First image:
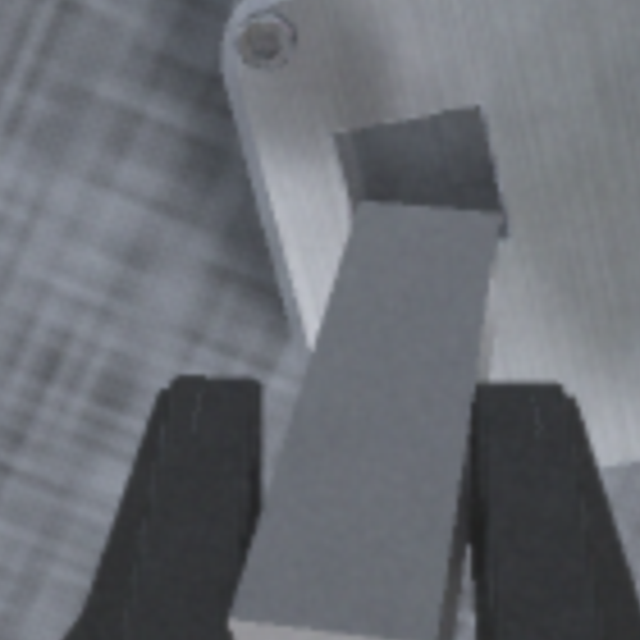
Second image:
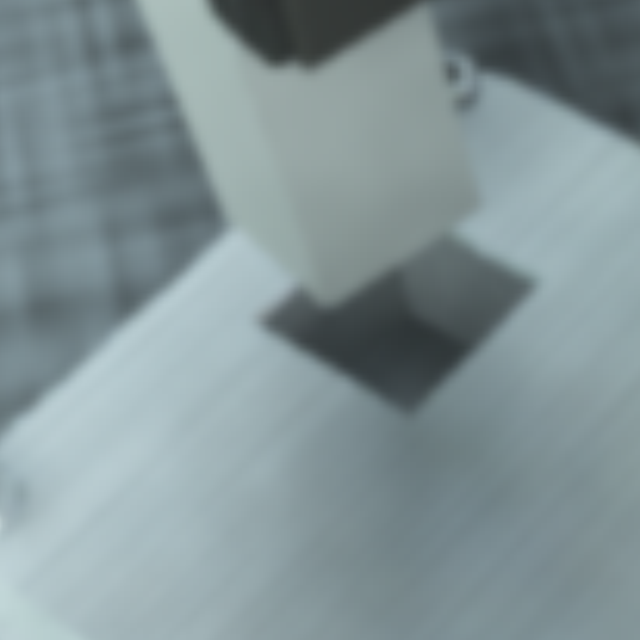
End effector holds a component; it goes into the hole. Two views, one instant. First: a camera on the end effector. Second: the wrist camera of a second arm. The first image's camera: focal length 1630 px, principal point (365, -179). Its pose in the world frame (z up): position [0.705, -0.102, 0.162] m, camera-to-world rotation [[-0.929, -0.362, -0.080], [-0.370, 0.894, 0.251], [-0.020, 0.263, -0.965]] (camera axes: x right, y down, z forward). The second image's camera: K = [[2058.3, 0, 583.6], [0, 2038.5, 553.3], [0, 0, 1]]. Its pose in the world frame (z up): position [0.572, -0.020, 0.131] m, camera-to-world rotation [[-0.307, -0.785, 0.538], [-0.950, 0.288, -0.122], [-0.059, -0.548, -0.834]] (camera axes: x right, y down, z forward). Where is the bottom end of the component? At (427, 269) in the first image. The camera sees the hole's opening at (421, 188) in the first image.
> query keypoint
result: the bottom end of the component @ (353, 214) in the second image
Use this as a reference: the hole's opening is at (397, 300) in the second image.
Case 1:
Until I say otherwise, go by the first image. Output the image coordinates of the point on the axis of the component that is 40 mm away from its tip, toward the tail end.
(360, 580)
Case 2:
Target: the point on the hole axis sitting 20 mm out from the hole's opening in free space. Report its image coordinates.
(424, 298)
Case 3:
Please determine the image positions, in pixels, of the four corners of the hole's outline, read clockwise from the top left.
(332, 136), (479, 107), (509, 240), (365, 268)
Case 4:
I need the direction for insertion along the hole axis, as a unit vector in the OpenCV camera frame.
[0.02, -0.26, 0.96]
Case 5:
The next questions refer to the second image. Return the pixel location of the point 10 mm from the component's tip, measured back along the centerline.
(315, 101)
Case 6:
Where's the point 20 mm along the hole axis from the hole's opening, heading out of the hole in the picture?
(357, 104)
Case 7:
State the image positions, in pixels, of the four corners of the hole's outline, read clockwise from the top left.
(257, 319), (387, 197), (538, 281), (409, 410)
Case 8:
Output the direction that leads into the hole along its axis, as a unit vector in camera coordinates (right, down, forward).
[0.06, 0.55, 0.83]
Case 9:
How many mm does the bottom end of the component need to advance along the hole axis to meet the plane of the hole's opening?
11.3 mm
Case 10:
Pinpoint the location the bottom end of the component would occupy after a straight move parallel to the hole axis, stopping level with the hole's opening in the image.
(377, 318)
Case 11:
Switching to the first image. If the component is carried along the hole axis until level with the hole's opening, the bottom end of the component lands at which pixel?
(425, 209)
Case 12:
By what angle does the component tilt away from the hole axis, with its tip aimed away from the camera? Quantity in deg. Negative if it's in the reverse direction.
-1
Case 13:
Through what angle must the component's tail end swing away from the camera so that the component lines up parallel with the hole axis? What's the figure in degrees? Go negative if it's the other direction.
-1
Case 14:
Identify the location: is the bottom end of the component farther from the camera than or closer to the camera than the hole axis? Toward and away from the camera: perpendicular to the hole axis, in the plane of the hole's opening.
farther
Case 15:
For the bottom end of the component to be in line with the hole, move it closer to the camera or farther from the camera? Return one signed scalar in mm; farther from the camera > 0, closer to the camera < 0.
-2.2
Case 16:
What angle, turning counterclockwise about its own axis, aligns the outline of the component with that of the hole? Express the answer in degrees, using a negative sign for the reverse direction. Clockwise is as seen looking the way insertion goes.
13
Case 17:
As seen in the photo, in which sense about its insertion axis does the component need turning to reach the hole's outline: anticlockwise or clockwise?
anticlockwise
